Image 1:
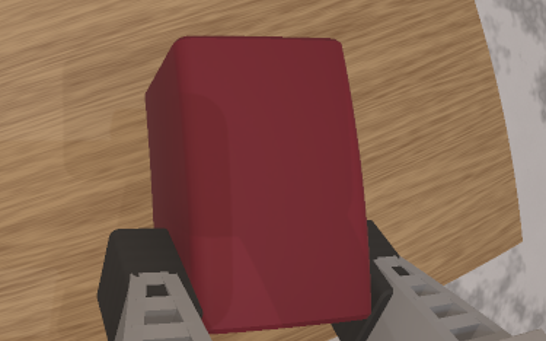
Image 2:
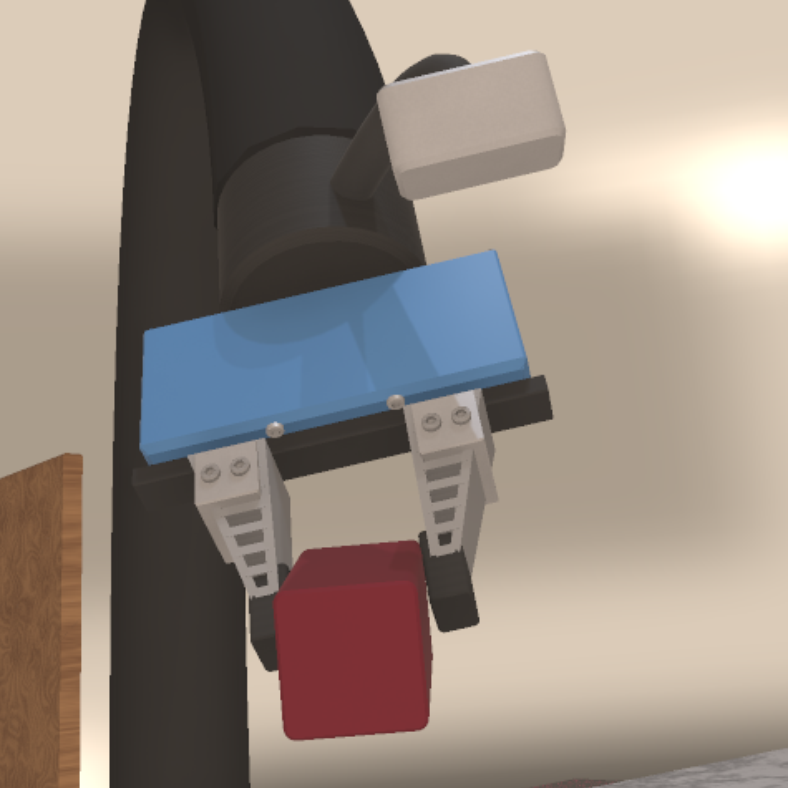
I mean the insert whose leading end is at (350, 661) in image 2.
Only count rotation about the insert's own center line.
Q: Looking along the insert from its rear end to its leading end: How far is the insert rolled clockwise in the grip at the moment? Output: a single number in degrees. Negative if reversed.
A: -8
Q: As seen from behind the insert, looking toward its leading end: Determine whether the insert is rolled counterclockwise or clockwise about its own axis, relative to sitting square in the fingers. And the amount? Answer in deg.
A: counterclockwise, 8 deg
